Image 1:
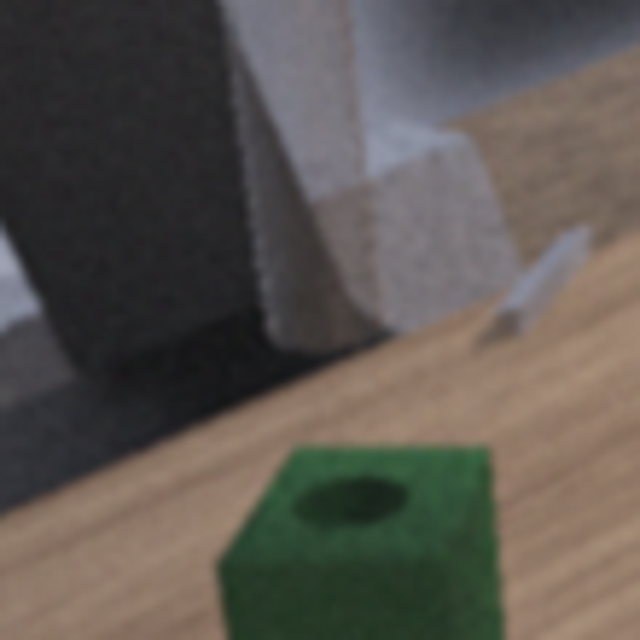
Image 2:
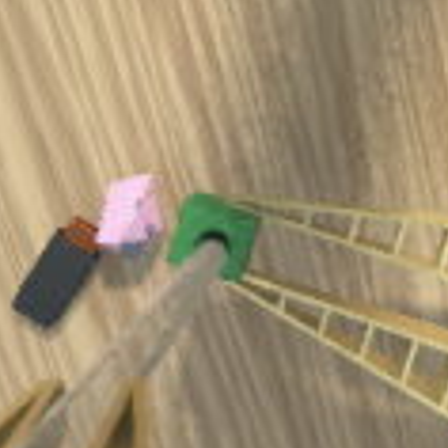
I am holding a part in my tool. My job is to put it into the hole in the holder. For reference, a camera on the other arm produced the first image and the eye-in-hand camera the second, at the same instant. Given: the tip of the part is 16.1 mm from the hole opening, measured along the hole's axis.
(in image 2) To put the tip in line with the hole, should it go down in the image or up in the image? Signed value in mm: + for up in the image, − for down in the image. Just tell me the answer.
0
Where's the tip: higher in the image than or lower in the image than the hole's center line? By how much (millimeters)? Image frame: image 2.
0 mm
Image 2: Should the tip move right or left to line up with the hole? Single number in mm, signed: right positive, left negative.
-1
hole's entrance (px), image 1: [351, 501]
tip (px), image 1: [327, 331]
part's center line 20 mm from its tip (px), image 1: [296, 82]
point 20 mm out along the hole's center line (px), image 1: [324, 279]
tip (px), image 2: [211, 256]
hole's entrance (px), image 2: [213, 246]
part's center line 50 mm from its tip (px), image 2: [182, 293]
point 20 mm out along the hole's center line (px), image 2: [203, 257]
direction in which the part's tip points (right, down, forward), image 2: [0.01, -0.11, 0.99]
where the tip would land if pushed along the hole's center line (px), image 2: [218, 247]
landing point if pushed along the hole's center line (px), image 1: [350, 508]
